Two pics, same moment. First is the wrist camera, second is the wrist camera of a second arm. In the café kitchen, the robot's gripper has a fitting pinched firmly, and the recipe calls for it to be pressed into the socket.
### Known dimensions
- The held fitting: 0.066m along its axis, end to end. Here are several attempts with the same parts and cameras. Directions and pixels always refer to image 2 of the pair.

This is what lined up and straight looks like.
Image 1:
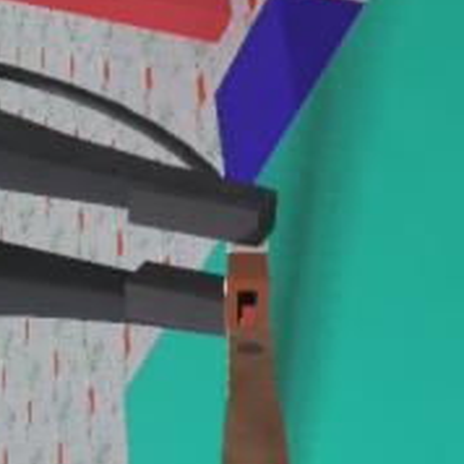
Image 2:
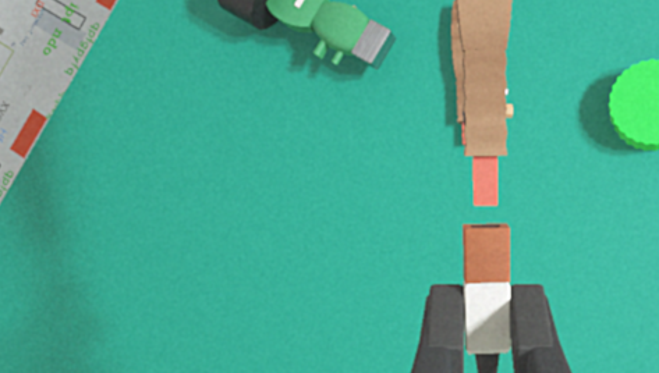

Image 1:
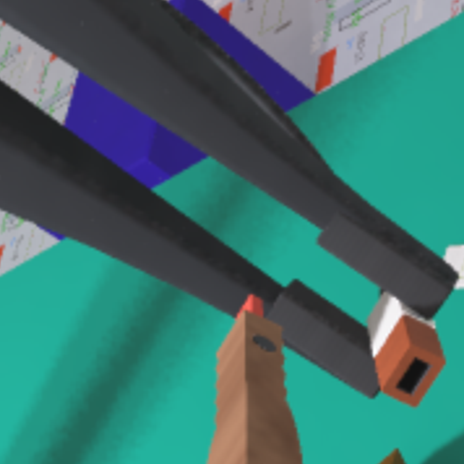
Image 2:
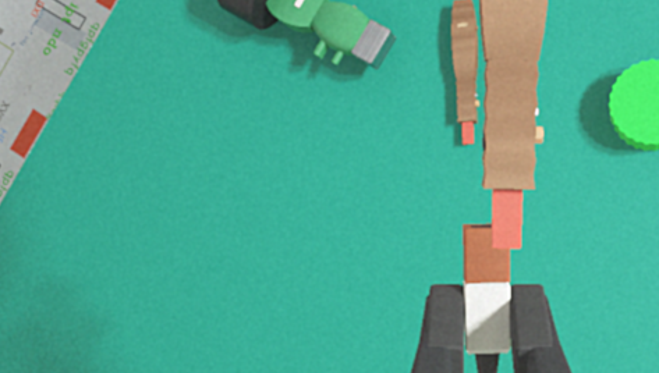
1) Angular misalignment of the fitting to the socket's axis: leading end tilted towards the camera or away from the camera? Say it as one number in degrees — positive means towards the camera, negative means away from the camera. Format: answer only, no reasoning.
1
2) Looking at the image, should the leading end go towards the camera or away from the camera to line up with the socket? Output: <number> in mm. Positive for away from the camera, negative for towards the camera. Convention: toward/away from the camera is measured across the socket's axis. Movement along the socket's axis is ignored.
26
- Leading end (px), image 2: (506, 247)
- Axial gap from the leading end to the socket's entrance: 1 mm

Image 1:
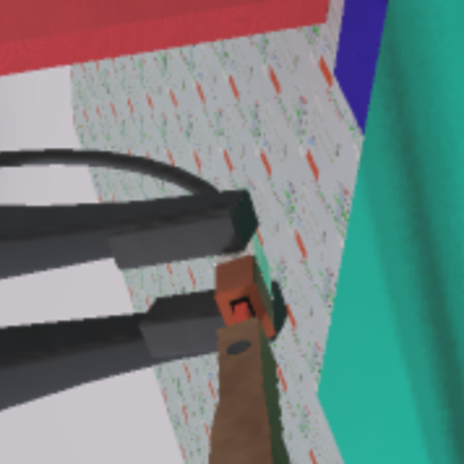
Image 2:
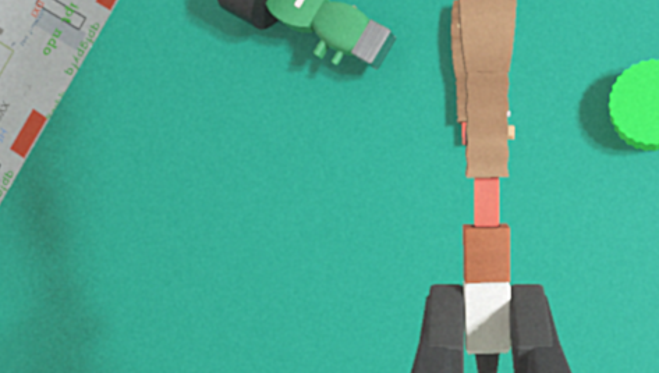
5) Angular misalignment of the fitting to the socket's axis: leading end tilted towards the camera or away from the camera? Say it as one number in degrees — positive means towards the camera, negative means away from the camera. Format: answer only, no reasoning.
0
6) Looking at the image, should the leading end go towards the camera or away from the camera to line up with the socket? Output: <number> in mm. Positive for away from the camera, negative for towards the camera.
0
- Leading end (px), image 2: (486, 225)
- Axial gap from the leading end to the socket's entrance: 0 mm

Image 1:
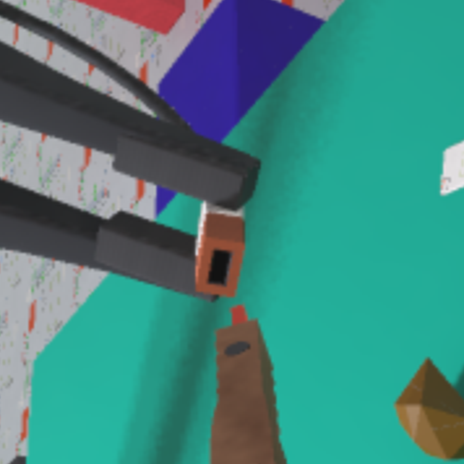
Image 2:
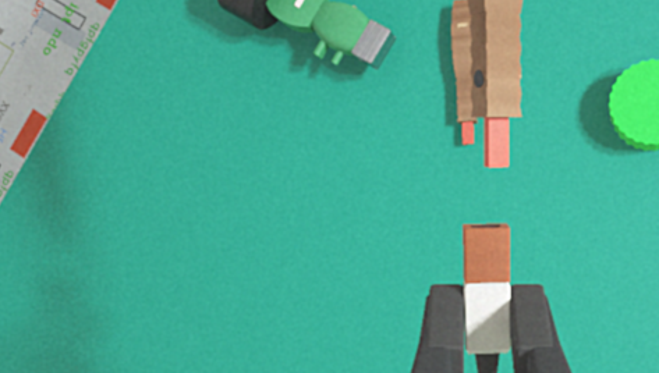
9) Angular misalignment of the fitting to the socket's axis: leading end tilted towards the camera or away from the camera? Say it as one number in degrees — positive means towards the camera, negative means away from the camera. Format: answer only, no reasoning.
1
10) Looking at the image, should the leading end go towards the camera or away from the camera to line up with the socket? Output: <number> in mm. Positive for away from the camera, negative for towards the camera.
-4
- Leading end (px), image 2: (496, 166)
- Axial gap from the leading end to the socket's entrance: 11 mm
